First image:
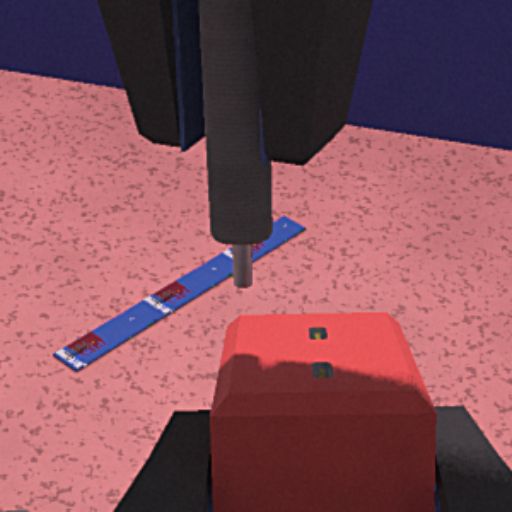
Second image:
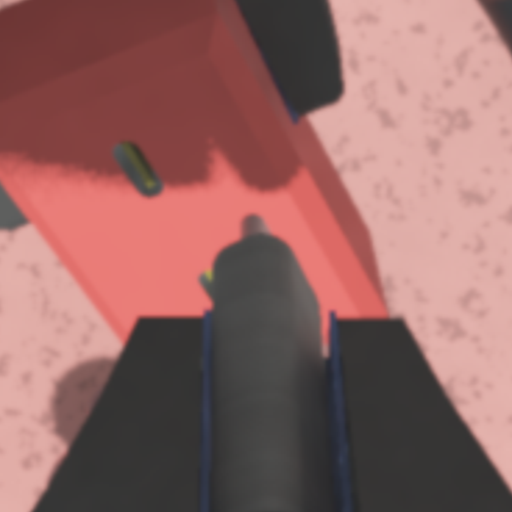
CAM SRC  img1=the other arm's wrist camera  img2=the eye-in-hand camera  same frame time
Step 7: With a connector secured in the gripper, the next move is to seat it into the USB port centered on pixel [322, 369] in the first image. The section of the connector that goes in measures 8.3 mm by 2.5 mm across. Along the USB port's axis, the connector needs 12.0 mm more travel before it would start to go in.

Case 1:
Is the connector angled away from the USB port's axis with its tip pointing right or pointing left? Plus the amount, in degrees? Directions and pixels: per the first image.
0 deg
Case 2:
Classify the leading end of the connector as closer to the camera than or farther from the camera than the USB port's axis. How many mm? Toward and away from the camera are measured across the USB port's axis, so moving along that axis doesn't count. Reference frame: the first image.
Farther, 4.2 mm
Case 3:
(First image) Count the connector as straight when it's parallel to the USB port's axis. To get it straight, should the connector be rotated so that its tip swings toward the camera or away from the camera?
Toward the camera
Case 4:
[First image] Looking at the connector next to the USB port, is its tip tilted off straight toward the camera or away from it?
Its tip is tilted off away from the camera.
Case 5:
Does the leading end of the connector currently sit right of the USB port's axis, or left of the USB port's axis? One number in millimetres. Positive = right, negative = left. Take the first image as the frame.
-10.2
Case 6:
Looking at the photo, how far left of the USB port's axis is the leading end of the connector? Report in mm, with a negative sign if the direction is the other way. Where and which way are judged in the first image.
10.2
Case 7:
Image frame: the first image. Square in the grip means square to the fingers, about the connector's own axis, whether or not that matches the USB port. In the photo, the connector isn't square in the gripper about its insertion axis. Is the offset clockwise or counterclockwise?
Counterclockwise
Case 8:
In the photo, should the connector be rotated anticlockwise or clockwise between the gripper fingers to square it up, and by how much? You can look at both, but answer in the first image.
It should be rotated 25° clockwise between the fingers.
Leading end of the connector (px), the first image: [243, 274]
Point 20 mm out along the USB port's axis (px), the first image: [321, 216]
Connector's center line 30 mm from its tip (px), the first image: [235, 45]
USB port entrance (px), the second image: [138, 170]
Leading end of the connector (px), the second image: [265, 246]
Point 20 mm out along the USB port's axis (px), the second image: [157, 320]
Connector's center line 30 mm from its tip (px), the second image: [270, 434]
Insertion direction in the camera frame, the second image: [-0.09, -0.77, 0.63]
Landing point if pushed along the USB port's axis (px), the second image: [249, 159]
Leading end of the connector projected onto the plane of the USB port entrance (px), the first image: [245, 363]
